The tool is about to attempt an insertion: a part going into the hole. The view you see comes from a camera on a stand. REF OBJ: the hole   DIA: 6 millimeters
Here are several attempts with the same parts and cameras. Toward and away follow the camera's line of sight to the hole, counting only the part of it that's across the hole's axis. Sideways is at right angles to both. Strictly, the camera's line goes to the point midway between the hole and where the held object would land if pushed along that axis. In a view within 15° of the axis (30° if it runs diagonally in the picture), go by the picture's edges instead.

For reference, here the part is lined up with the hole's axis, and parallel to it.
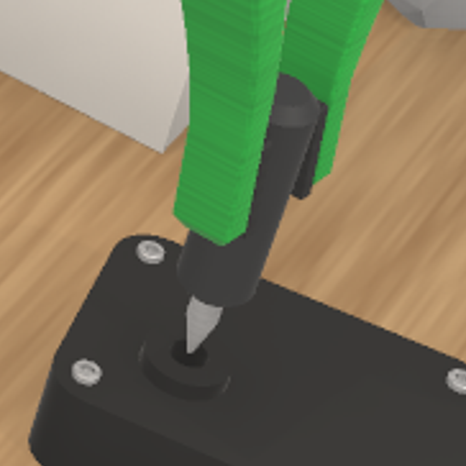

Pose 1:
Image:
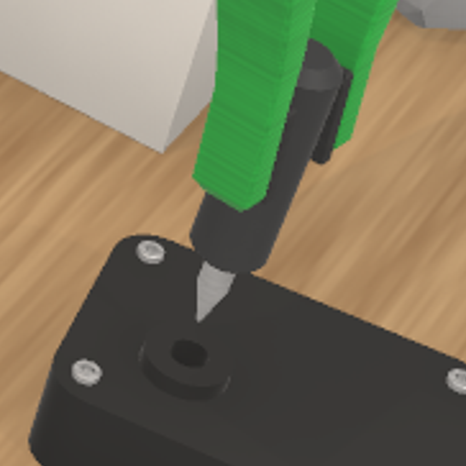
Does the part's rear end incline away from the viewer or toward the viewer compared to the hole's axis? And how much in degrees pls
2° away

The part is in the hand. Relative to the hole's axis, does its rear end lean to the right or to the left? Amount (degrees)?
2° right

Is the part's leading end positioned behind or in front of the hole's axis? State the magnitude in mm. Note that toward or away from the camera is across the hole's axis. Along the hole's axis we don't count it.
1 mm behind

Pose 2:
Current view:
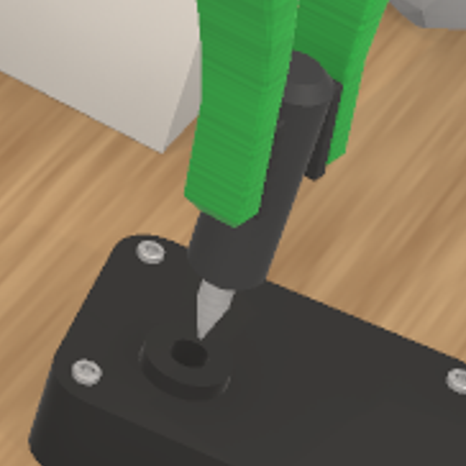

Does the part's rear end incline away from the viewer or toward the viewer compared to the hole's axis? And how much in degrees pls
0°

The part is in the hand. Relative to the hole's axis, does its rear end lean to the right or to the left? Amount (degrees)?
0°

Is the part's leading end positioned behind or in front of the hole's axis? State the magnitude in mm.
5 mm in front

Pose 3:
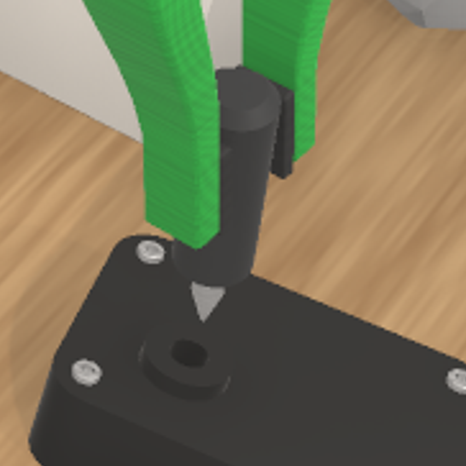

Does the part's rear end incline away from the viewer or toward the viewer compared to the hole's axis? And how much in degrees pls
13° toward

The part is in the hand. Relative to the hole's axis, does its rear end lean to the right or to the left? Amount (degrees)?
6° left

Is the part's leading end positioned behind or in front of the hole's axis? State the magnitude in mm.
0 mm

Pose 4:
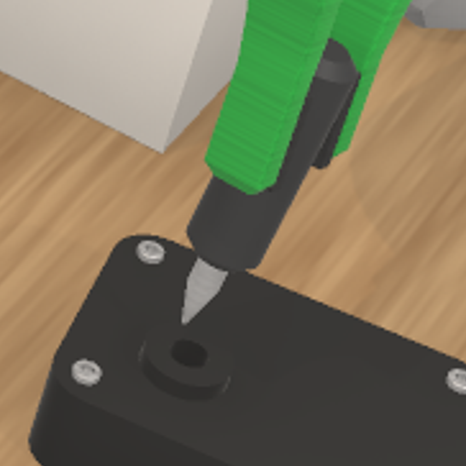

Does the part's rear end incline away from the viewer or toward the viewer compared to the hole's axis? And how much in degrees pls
9° away

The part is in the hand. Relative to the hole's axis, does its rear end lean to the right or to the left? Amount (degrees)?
7° right

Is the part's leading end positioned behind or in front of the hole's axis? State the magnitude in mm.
2 mm behind
